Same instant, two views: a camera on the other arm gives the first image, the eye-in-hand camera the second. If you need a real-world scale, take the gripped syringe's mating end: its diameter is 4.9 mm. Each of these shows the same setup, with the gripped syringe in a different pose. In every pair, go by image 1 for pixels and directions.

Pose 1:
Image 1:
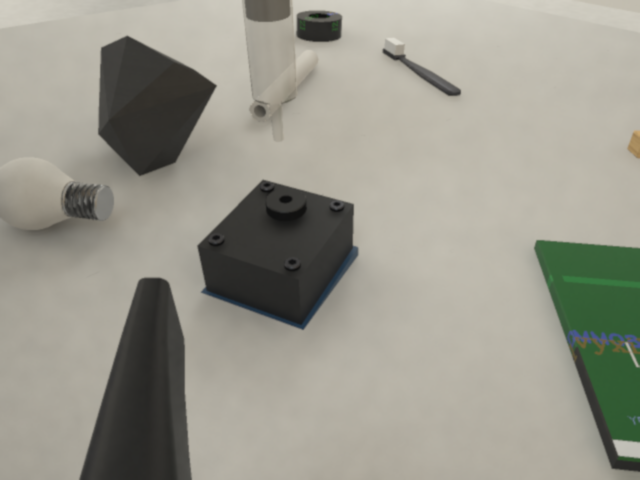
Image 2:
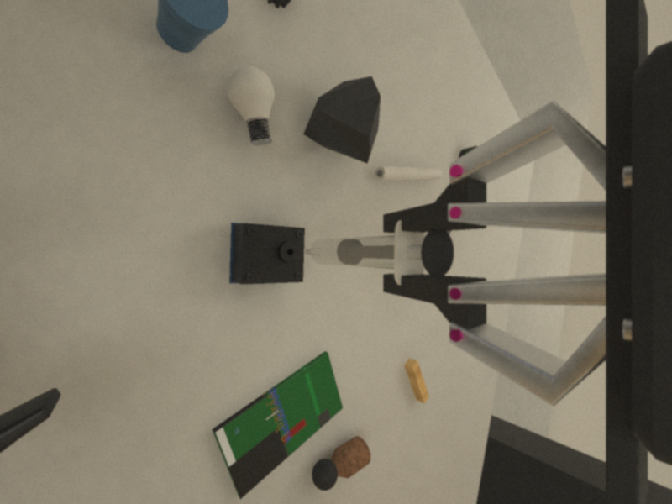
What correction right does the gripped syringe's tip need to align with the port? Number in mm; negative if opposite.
1.2

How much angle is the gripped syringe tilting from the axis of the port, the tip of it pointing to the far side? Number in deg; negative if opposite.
-1

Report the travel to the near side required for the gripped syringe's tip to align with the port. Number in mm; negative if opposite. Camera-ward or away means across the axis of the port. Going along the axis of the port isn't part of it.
-0.3
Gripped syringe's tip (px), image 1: [278, 139]

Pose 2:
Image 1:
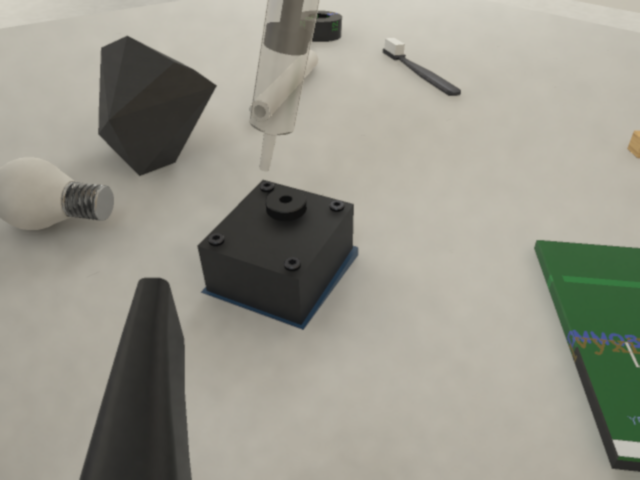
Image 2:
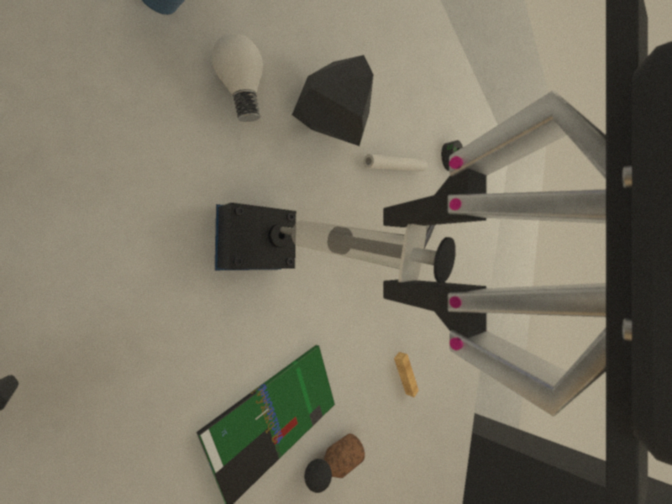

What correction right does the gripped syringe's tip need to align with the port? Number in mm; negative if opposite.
7.5

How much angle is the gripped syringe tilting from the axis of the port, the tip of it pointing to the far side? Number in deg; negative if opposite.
-4

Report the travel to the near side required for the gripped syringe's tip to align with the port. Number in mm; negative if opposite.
-8.1
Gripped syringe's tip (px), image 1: [264, 168]
